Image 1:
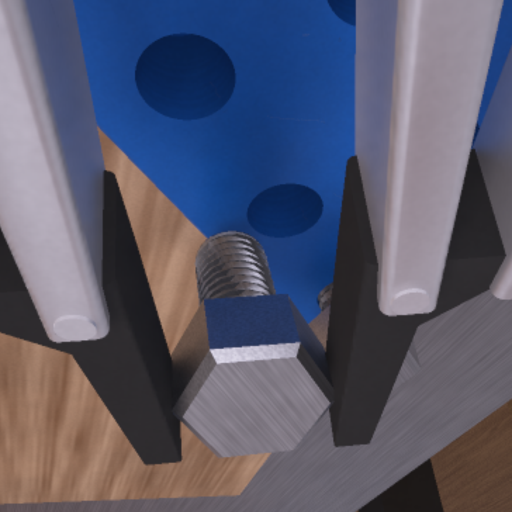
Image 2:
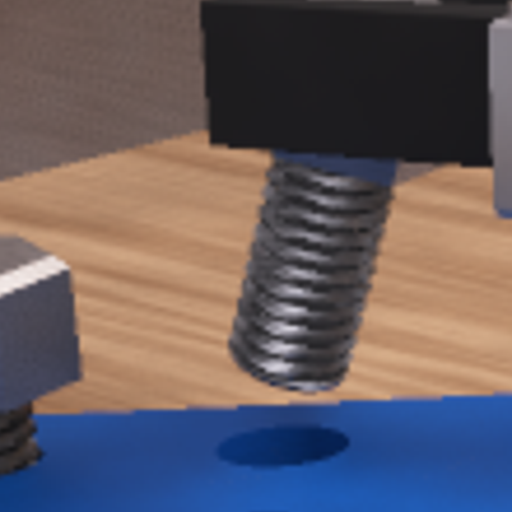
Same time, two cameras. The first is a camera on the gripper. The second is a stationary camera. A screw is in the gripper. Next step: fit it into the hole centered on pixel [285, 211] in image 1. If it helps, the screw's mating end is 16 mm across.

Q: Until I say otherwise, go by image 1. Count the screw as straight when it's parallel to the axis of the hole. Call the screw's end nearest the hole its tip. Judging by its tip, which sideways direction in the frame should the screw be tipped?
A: Right

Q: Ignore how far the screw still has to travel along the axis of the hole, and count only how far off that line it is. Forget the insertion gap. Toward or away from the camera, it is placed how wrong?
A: Too far away from the camera

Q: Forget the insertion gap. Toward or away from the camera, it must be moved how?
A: Toward the camera

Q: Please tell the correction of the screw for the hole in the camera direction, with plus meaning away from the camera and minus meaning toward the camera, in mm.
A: -6 mm

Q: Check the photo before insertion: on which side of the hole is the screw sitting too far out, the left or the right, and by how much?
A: The left, 13 mm

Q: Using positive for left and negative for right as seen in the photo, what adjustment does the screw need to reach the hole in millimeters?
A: -13 mm

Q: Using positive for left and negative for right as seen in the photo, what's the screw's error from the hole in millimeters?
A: +13 mm

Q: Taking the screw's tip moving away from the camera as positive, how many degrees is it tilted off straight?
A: 20°
